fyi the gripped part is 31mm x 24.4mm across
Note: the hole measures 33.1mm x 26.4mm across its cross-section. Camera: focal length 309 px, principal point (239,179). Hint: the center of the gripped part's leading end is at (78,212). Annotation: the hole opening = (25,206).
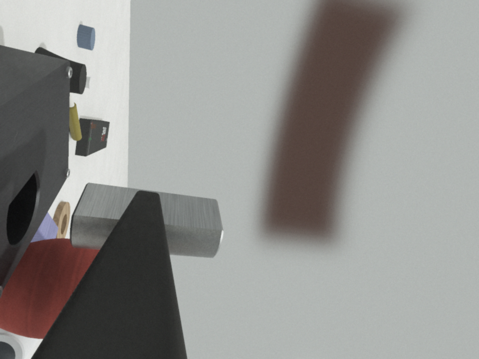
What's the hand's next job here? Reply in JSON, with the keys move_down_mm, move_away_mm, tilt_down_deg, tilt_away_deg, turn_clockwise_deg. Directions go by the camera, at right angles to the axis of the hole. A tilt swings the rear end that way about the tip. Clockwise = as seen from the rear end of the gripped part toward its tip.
{"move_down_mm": -0.3, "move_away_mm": -0.1, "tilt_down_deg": 0, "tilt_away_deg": 0, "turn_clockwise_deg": 0}
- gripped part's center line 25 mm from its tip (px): (135,218)
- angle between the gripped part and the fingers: 92.0°
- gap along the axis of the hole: 21.3 mm
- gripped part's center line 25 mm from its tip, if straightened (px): (135,218)
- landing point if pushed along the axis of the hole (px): (25,207)
